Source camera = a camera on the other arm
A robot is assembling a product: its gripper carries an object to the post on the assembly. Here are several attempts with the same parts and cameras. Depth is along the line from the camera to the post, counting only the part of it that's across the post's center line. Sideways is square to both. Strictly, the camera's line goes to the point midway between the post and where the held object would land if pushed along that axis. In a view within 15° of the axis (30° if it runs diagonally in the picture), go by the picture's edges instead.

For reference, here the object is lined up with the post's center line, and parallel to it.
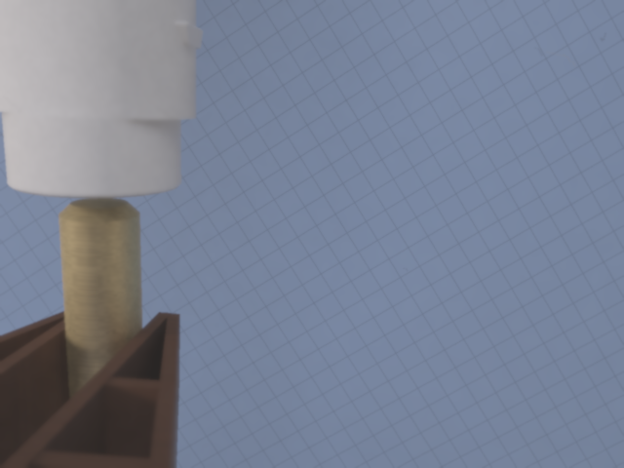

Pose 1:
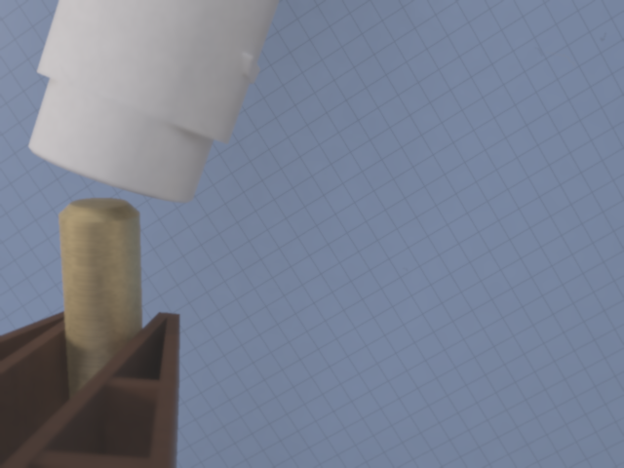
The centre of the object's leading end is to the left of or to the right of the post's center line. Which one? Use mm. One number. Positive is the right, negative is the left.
+2.0

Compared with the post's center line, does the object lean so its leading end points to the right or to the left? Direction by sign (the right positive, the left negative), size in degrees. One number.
-19

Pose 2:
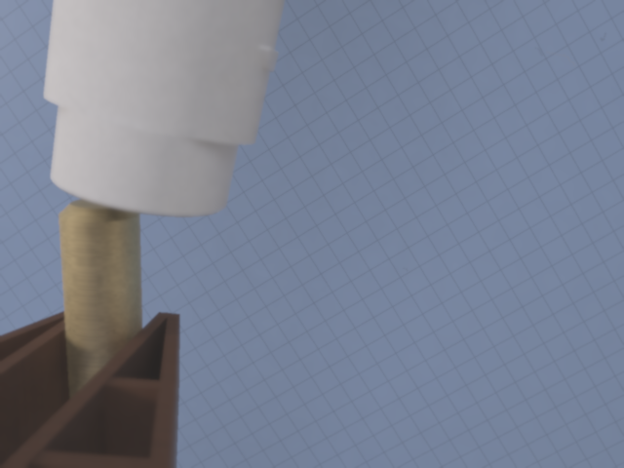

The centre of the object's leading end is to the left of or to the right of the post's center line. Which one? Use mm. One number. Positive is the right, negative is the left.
+5.4

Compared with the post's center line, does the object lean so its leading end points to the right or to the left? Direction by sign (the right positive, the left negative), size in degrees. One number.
-9
